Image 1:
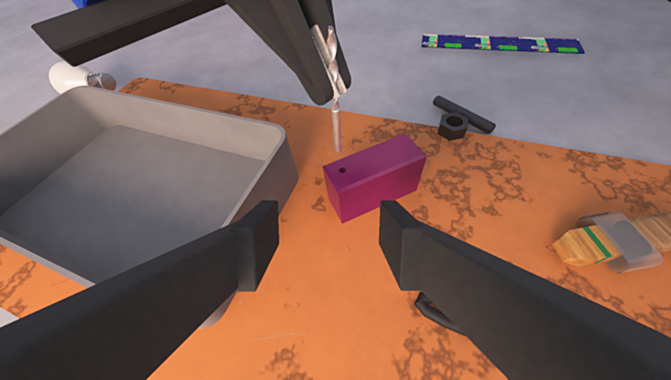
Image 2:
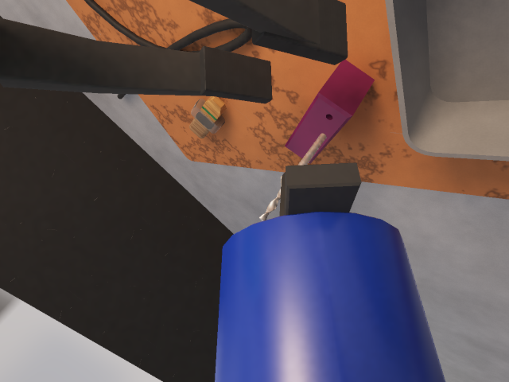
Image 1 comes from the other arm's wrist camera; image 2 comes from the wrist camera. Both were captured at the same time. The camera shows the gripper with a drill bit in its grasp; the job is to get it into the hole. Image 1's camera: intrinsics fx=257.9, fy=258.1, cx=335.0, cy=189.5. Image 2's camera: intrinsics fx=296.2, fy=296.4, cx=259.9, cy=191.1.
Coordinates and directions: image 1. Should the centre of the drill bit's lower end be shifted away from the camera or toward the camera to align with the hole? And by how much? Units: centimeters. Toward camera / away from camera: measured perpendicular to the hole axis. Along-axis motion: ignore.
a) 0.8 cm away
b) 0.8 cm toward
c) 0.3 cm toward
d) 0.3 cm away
c
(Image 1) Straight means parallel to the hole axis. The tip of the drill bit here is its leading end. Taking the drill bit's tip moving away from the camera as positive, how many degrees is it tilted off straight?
2°
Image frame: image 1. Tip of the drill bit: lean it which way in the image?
Right
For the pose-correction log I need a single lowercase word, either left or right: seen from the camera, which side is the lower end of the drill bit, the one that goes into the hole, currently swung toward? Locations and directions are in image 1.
left
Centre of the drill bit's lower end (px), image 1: (338, 150)
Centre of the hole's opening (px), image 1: (342, 170)
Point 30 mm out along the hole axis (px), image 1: (338, 129)
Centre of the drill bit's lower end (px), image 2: (323, 135)
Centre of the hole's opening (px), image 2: (329, 117)
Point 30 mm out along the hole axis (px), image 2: (304, 153)
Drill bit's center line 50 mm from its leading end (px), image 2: (273, 204)
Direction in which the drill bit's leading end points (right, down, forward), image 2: [0.55, -0.72, 0.43]
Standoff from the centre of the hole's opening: 1.3 cm
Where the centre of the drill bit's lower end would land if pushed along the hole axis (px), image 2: (333, 120)
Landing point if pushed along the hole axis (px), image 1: (339, 166)
